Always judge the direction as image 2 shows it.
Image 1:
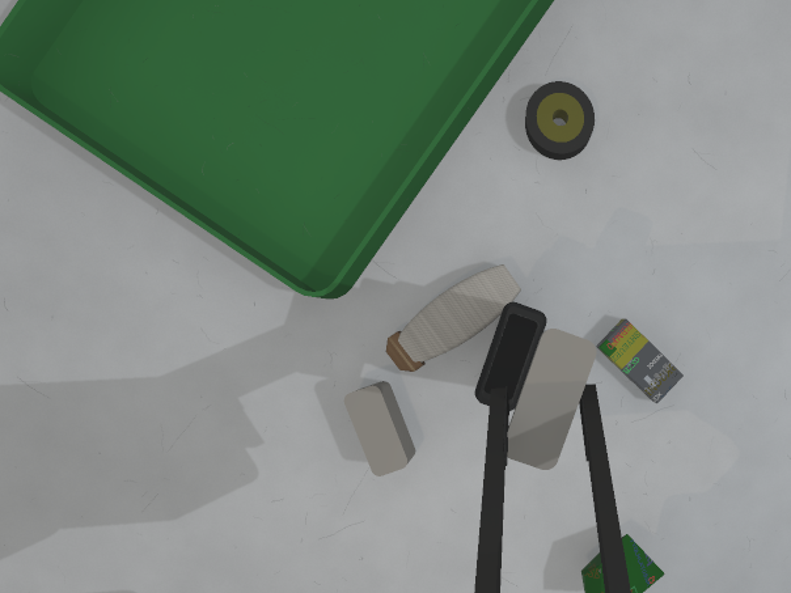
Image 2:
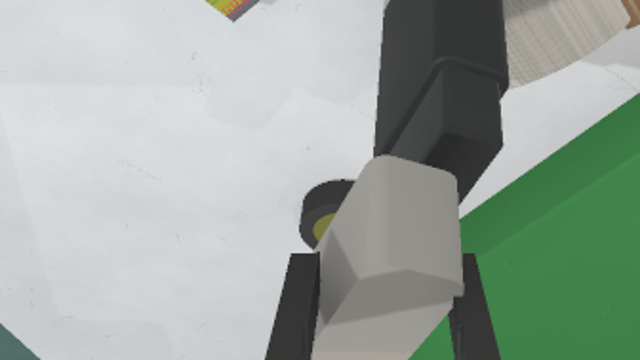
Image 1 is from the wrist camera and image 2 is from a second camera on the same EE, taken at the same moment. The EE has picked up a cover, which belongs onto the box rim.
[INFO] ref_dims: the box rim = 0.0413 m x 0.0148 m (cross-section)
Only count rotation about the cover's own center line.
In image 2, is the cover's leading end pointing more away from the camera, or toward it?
Away
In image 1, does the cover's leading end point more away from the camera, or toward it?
Away
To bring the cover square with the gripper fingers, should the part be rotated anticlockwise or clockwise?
Anticlockwise
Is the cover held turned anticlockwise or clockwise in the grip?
Clockwise
